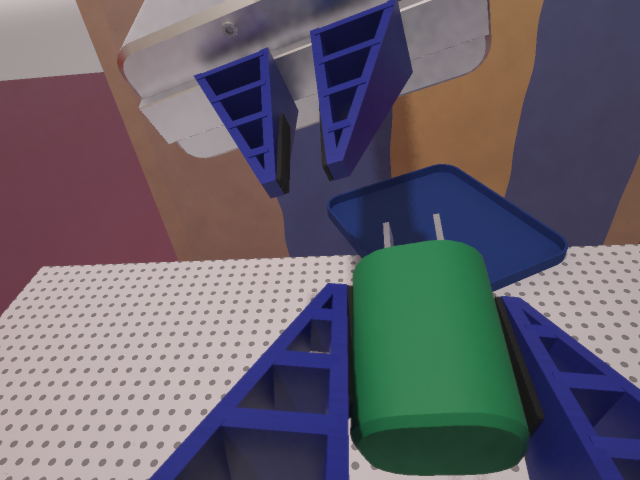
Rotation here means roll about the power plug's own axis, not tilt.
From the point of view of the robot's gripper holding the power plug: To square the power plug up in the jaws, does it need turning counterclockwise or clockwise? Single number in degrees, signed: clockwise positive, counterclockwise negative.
19
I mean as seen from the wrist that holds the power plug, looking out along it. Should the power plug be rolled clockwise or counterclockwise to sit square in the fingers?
clockwise
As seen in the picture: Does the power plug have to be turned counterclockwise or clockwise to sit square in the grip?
clockwise
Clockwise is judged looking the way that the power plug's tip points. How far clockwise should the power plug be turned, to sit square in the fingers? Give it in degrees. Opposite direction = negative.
19
